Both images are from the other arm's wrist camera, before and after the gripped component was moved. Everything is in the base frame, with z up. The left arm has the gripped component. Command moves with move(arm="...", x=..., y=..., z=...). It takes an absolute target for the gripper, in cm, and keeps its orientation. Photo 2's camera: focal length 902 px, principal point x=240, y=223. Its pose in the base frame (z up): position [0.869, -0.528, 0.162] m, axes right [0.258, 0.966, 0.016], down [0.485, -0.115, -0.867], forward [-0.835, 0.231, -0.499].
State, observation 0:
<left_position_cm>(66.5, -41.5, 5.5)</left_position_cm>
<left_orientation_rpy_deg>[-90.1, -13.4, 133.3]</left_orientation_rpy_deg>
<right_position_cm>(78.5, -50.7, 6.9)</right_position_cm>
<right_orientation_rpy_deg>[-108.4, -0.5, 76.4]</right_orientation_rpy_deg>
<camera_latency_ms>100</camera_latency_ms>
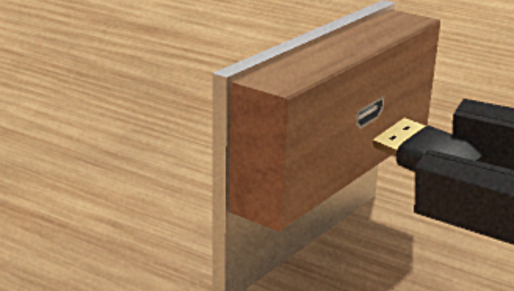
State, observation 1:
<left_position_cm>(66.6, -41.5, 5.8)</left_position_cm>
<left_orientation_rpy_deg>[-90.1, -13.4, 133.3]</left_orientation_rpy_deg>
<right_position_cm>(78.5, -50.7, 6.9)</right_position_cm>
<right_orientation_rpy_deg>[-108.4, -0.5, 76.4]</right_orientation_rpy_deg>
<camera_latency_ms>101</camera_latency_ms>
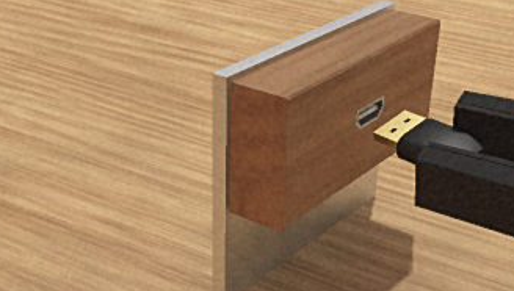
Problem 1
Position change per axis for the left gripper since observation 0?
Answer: (0.1, 0.0, 0.3)

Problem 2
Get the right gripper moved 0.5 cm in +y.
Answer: move(arm="right", x=78.5, y=-50.2, z=6.9)
